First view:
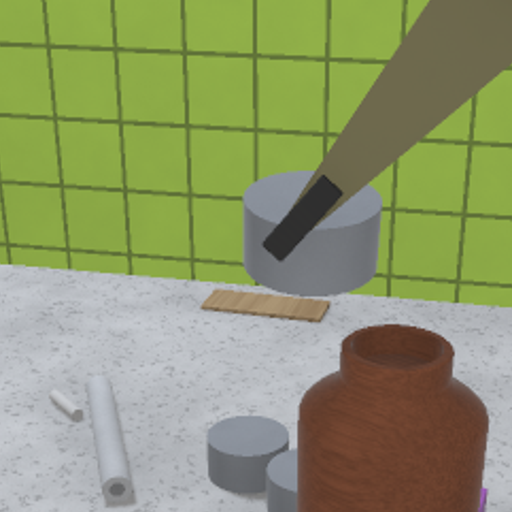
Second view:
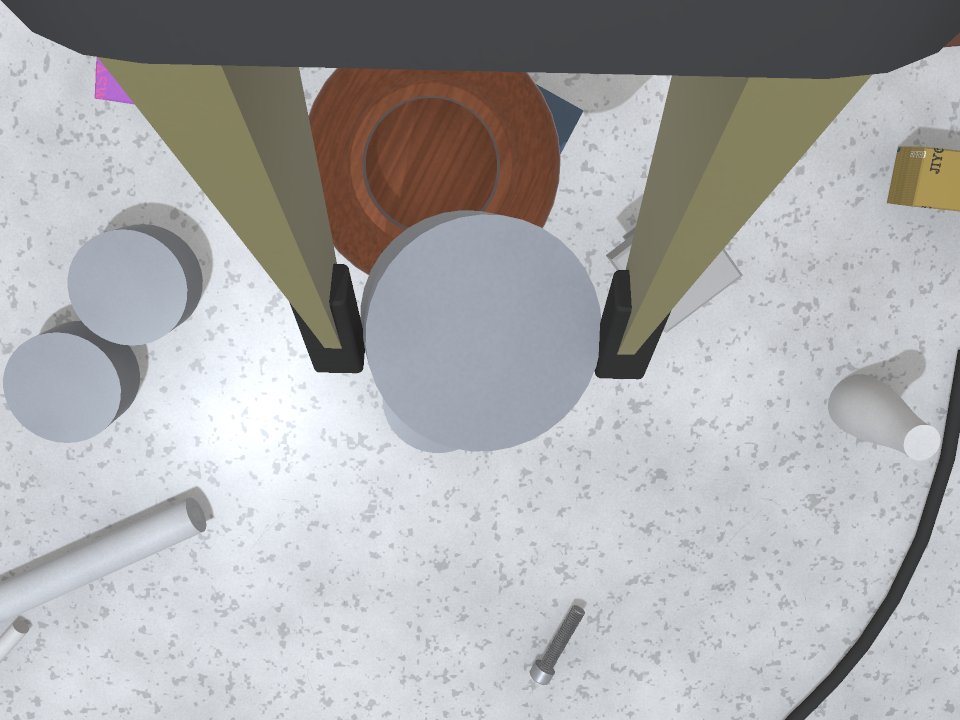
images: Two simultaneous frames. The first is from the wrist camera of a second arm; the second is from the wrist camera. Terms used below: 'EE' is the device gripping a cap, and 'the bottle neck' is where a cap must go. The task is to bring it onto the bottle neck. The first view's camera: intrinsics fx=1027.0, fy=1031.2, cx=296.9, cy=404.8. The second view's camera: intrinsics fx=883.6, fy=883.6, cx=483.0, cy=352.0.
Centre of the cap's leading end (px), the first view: [310, 264]
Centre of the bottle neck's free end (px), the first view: [397, 346]
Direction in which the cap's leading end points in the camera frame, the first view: [-0.03, 0.82, 0.58]
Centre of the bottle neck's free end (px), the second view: [431, 167]
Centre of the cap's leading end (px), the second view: [466, 317]
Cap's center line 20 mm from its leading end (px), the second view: [484, 334]
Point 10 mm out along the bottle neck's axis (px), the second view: [431, 168]
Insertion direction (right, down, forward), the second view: [-0.05, -0.23, 0.97]
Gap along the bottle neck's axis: 27.8 mm
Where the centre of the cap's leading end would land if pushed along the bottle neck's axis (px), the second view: [462, 293]
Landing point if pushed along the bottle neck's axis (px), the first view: [308, 347]
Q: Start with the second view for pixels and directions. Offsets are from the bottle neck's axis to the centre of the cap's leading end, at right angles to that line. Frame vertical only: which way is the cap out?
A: Toward the bottom
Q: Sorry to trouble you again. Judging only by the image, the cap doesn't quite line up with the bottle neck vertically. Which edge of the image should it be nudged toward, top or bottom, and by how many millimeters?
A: Top, 27.7 mm
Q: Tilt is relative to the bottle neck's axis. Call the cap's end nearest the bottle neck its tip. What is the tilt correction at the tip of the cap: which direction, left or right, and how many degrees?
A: Right, 7°
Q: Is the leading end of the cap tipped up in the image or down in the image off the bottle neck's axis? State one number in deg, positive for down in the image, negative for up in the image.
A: 2
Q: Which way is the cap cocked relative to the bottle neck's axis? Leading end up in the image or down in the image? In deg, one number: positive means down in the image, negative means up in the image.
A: 2
